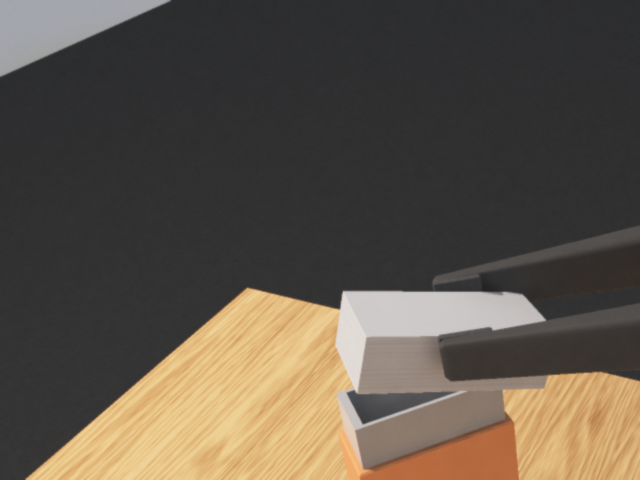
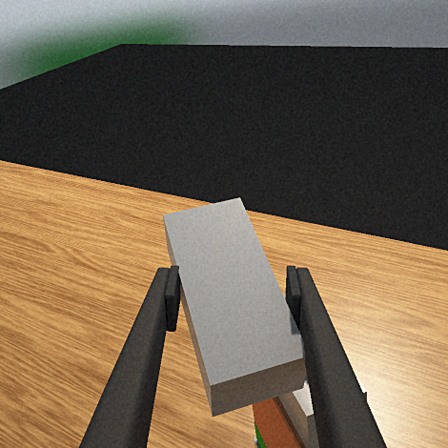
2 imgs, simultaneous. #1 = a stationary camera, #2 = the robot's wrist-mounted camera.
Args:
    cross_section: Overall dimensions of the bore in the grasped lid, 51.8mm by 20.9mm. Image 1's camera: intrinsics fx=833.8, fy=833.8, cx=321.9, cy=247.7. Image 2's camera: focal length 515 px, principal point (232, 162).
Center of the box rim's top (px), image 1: (417, 386)
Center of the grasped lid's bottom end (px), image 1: (437, 367)
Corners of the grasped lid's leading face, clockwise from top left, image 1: (335, 345), (507, 343), (544, 389), (356, 394)
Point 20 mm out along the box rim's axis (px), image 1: (410, 337)
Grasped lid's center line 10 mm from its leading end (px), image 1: (444, 337)
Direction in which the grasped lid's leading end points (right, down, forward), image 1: [-0.12, 0.91, 0.41]
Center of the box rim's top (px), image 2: (298, 344)
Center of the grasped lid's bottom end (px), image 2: (228, 312)
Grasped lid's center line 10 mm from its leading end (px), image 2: (227, 293)
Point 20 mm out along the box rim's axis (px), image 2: (294, 297)
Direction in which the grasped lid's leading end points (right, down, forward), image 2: [0.00, 0.74, 0.67]
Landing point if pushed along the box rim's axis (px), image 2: (237, 369)
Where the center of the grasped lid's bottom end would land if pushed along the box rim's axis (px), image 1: (446, 427)
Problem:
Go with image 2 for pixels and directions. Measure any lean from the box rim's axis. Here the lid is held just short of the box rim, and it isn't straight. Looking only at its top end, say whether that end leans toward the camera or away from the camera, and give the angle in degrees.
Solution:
Toward the camera, 17°
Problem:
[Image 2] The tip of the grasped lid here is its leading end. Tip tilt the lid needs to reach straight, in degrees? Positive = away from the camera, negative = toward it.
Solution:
-17°
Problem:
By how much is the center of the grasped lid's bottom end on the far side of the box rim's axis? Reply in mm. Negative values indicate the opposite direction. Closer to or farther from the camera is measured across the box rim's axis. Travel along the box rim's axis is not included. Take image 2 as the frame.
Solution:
-7.2
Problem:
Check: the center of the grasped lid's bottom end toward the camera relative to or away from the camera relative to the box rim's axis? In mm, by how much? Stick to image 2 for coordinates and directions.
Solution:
7.2 mm toward
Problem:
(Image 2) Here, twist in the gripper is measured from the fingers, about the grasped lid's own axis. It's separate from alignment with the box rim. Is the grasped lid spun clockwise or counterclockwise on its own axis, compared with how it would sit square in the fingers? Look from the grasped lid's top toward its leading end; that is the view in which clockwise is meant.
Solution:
Counterclockwise
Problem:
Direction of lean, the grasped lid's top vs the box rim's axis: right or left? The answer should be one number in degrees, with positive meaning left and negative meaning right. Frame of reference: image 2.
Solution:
-6
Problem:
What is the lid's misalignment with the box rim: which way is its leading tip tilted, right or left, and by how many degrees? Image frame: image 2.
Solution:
Left, 6 degrees
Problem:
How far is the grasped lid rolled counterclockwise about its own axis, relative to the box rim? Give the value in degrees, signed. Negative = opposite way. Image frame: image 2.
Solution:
-4
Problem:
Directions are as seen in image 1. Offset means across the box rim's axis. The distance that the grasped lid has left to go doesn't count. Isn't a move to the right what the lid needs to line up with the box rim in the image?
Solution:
No
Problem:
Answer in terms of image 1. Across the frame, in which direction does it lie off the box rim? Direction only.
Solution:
right
